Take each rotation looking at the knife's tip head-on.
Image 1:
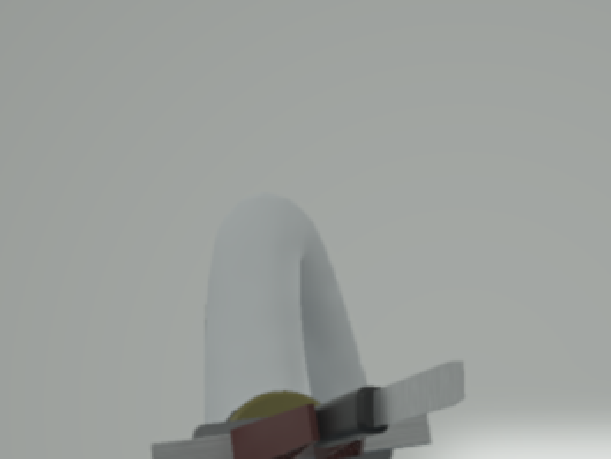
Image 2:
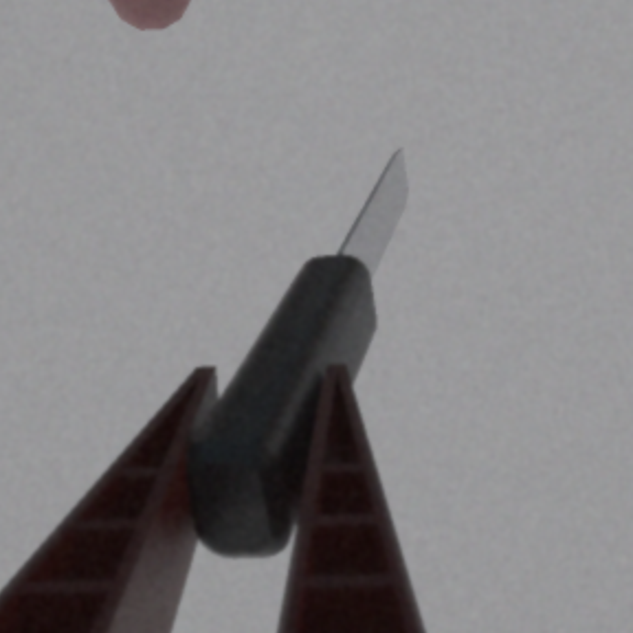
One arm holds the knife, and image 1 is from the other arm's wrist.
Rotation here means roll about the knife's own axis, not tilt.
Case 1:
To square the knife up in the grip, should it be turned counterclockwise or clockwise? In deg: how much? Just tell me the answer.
counterclockwise, 7 degrees
